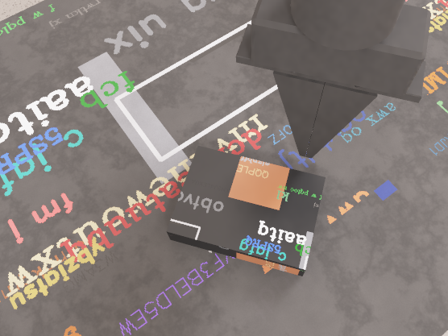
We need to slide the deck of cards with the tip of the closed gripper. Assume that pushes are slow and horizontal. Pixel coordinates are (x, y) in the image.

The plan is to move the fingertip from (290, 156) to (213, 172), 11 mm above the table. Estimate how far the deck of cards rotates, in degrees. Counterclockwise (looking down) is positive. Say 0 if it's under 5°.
18
